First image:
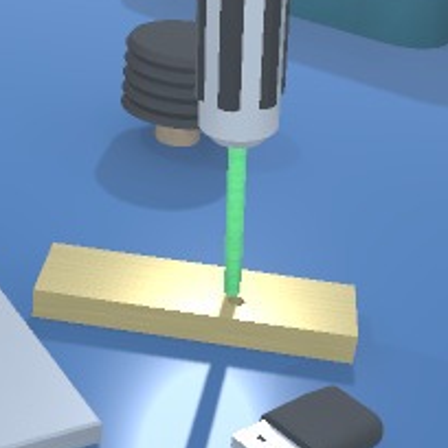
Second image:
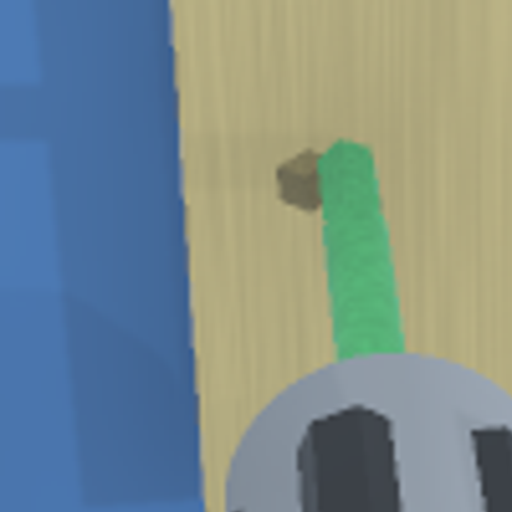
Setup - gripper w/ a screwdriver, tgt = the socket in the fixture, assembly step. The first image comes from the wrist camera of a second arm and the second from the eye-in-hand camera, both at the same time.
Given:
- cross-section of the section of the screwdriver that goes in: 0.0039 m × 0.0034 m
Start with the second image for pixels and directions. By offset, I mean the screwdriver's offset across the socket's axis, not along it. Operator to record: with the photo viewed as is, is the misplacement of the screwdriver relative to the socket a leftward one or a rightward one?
Rightward
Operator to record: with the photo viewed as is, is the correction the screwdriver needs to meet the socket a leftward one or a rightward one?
Leftward
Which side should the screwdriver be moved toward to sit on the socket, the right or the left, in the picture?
left
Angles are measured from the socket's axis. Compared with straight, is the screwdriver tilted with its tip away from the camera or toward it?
It's tilted with its tip away from the camera.
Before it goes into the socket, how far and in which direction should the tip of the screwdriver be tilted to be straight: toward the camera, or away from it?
6° toward the camera
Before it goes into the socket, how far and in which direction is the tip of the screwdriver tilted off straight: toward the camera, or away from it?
6° away from the camera
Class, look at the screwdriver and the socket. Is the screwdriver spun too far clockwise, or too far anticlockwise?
anticlockwise
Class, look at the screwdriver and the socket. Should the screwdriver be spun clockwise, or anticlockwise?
clockwise
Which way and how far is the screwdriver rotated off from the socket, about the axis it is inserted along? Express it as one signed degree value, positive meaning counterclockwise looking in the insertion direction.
+10°
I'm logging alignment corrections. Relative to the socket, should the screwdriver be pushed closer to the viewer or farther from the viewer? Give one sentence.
It should be pushed farther from the viewer.
